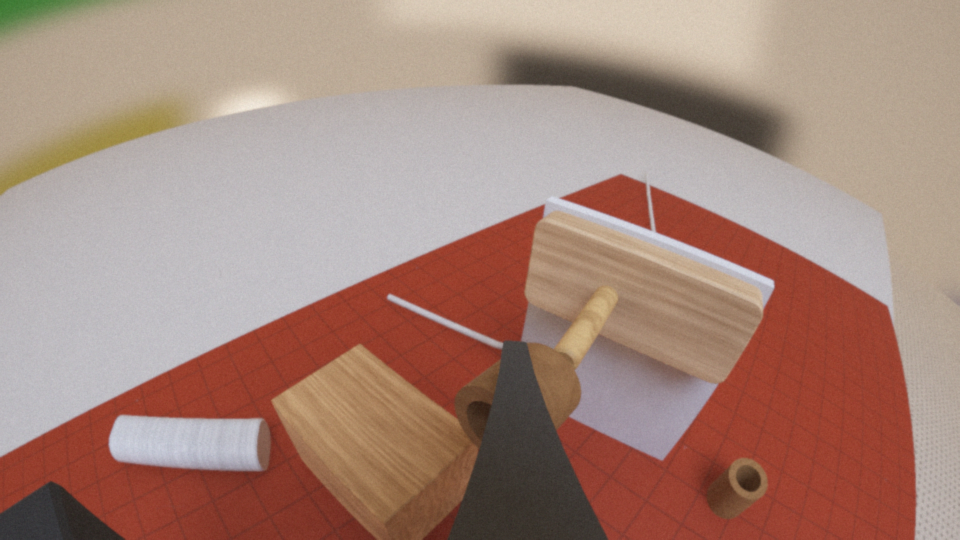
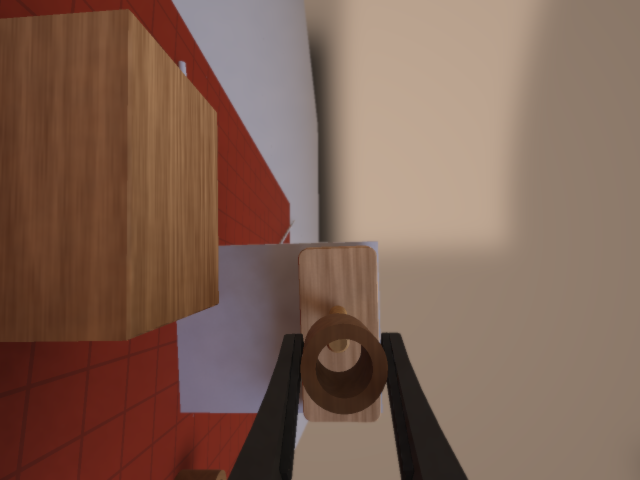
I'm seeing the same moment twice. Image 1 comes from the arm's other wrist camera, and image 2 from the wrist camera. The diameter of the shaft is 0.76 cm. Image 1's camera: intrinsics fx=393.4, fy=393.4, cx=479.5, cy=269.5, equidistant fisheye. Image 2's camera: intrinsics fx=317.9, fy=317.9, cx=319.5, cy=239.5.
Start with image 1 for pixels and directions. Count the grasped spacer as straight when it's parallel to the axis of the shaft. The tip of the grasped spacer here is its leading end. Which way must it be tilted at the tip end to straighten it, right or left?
left
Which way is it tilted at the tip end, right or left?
right
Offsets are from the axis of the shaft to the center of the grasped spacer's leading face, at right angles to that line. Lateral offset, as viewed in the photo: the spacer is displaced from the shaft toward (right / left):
Left
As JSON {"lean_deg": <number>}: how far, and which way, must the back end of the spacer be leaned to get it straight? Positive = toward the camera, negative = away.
{"lean_deg": -2}
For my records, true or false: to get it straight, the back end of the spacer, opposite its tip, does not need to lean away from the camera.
False
